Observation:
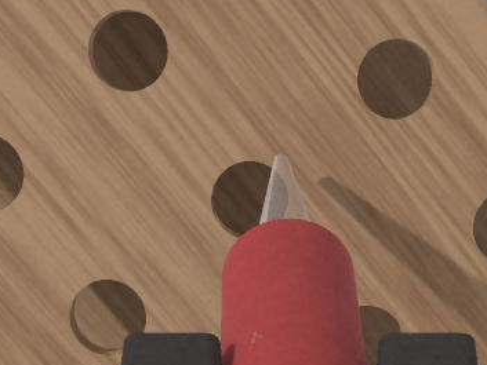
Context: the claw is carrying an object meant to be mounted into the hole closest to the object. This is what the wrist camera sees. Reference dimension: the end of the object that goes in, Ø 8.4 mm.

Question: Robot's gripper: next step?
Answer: Swing the object's back end 22 degrees toward the top of the picture, pivoting on its leading end. Shift the object 3.9 mm to the left and 5.3 mm toward the bottom of the picture. Then slide it straight in.
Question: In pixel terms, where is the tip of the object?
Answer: (281, 159)
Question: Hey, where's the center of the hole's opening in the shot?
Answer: (250, 200)
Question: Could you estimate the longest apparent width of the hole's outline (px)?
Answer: 78 px
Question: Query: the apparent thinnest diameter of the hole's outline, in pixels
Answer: 77 px
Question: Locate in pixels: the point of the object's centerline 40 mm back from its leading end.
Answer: (290, 325)
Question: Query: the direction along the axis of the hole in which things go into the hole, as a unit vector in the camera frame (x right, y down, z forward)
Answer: [-0.02, -0.23, 0.97]
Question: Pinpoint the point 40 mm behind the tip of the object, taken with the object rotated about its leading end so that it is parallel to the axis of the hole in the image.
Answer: (283, 179)
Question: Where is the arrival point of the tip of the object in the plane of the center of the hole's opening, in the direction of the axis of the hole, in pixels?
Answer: (280, 158)
